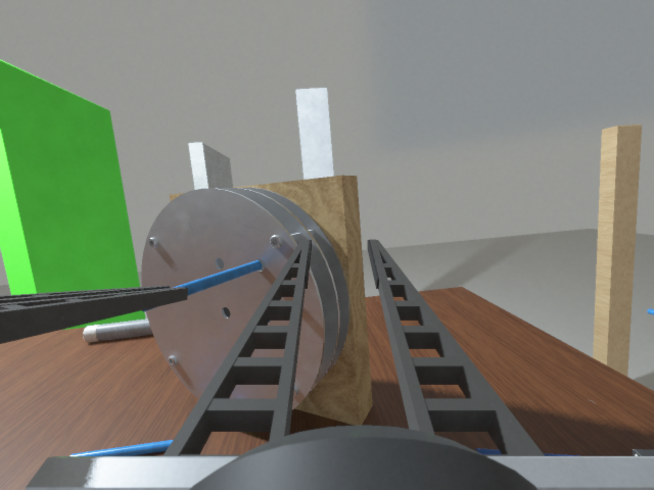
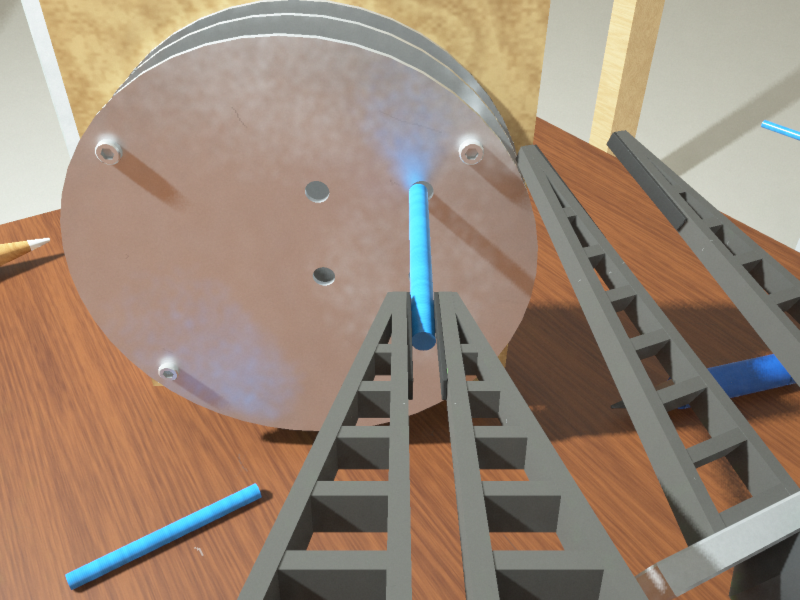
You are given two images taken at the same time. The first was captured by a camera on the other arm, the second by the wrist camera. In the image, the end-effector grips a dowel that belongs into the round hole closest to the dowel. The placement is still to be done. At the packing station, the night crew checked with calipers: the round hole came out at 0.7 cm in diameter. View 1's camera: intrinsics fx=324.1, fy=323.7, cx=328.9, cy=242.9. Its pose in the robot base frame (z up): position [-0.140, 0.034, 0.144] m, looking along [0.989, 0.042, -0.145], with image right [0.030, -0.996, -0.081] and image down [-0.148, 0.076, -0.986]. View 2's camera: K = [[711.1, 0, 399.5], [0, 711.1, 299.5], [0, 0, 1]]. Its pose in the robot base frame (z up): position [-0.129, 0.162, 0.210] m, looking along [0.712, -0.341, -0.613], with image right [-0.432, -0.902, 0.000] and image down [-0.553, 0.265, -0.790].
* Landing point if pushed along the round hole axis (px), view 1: (258, 265)
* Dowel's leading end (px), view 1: (258, 265)
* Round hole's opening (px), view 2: (421, 191)
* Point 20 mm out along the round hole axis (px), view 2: (423, 229)
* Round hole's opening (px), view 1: (259, 265)
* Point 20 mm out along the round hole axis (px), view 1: (232, 274)
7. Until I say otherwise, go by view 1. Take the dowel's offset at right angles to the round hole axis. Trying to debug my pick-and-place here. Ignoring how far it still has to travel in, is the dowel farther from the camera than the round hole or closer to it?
Farther
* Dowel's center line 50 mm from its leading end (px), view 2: (422, 300)
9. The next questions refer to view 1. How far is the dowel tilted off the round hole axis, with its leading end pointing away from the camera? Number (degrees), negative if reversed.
0
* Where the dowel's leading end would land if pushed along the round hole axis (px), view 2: (418, 191)
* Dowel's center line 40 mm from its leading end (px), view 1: (197, 286)
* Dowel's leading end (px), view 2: (418, 192)
